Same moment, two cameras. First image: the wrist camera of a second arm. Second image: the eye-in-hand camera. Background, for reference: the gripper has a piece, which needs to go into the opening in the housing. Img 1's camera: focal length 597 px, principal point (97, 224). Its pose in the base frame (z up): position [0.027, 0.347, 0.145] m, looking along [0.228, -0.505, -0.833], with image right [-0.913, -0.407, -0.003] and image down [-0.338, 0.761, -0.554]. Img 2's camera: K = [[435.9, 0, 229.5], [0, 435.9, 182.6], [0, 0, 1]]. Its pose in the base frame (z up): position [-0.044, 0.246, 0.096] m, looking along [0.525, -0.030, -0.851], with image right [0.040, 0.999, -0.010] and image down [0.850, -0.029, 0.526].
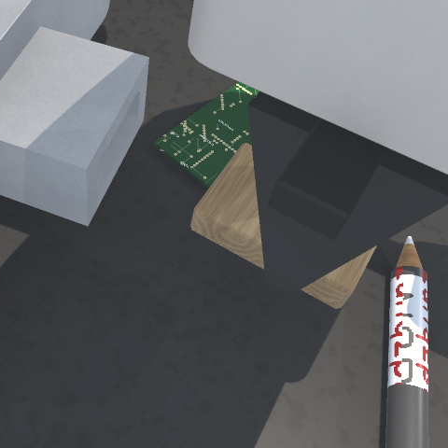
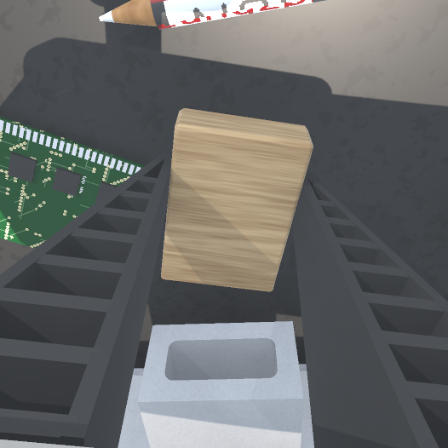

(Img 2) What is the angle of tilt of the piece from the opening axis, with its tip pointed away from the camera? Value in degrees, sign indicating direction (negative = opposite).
1

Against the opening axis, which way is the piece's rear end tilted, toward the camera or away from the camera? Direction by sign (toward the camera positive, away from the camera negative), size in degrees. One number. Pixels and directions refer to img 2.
1

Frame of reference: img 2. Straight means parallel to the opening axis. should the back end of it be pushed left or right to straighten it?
left

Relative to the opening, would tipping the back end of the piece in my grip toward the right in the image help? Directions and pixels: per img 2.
No

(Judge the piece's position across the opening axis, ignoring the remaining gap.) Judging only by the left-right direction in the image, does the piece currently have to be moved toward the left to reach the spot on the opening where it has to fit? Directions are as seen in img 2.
Yes

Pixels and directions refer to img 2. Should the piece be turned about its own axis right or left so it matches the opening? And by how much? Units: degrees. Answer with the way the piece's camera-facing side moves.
0°

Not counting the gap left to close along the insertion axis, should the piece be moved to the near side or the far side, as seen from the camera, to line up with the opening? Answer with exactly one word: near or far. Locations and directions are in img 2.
near

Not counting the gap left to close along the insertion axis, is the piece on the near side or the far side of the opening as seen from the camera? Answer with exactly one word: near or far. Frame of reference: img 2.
far

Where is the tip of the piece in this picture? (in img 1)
(216, 184)

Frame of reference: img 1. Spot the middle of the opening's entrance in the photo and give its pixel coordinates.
(118, 141)

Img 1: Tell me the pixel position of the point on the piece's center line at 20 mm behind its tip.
(280, 216)

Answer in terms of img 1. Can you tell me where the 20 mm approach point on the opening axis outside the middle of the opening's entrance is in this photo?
(183, 162)

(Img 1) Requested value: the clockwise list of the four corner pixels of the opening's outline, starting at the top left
(140, 87), (137, 119), (96, 197), (96, 167)

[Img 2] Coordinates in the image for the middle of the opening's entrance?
(221, 358)

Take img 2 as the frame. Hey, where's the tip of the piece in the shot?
(217, 274)

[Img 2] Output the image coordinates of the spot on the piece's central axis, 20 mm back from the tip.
(228, 215)

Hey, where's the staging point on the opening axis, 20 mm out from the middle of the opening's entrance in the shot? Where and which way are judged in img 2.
(216, 312)

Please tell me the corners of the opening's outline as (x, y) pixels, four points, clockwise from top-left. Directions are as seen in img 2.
(169, 340), (274, 337), (278, 377), (163, 380)

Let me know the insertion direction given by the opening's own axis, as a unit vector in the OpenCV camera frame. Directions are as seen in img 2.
[0.05, 0.85, 0.52]

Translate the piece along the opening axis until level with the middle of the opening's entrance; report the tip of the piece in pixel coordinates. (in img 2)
(224, 347)

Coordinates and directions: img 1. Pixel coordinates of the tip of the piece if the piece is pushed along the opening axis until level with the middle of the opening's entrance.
(117, 151)

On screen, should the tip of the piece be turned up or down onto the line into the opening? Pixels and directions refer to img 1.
down

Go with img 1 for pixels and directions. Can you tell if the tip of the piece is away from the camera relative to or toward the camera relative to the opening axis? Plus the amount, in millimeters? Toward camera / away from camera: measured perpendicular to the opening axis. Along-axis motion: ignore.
away, 2.4 mm

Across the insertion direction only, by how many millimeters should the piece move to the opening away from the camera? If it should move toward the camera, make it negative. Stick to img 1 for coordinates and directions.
-2.4 mm
